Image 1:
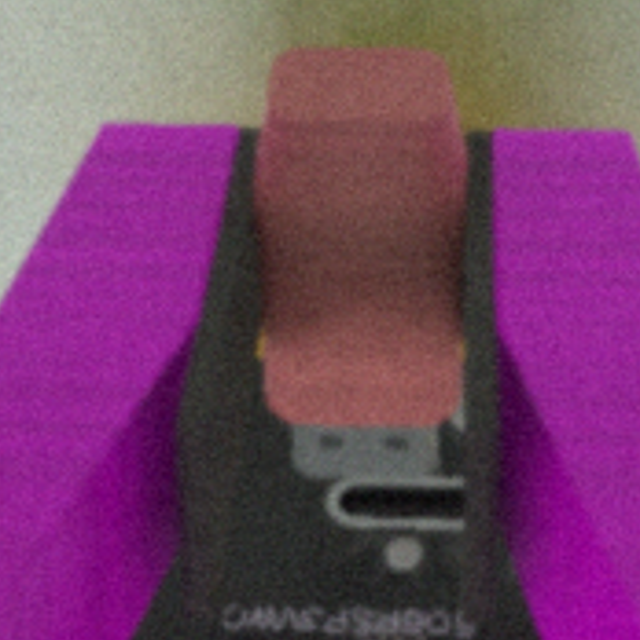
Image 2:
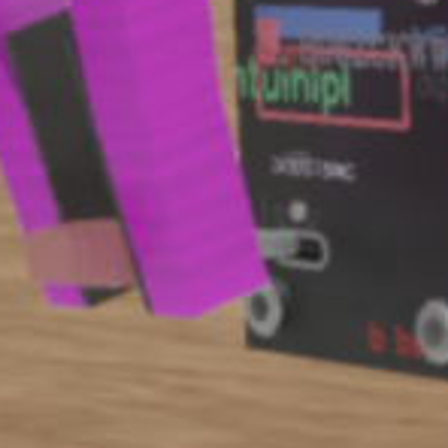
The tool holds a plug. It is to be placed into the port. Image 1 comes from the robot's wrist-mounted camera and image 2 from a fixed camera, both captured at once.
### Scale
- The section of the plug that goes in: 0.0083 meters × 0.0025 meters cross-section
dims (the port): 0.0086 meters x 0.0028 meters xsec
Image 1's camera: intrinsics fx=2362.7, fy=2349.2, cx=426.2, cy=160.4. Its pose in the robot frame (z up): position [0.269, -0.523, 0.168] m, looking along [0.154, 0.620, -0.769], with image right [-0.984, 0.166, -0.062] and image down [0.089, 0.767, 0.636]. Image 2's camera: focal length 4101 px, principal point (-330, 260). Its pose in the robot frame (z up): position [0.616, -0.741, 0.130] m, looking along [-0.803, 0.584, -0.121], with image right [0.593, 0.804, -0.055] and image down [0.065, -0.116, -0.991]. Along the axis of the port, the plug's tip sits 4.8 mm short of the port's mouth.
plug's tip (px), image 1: (366, 463)
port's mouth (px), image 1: (408, 502)
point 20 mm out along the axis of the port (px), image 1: (395, 254)
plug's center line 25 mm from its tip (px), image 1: (360, 146)
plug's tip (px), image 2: (277, 242)
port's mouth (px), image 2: (300, 249)
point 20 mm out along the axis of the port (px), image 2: (152, 268)
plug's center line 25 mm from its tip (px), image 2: (83, 254)
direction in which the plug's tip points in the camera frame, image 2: [0.90, -0.05, 0.44]
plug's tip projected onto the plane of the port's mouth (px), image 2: (312, 238)
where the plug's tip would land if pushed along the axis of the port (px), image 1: (369, 518)
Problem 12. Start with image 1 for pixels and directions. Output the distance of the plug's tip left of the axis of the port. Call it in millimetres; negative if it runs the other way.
+2.4
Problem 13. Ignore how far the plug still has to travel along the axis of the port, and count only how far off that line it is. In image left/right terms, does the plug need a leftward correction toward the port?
No
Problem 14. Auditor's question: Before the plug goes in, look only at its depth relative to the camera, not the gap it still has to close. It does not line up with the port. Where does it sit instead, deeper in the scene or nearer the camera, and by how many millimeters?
Nearer the camera, 1.1 mm
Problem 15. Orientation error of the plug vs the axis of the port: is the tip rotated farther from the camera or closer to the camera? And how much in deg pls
farther, 3°
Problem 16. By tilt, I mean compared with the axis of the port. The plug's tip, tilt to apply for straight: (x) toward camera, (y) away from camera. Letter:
x
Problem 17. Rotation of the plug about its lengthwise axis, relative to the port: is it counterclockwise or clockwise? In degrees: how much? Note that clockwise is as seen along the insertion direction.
counterclockwise, 3°
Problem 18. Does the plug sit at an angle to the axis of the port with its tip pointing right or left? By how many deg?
left, 2°
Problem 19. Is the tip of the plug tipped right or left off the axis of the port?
left
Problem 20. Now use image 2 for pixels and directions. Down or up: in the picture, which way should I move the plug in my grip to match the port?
down
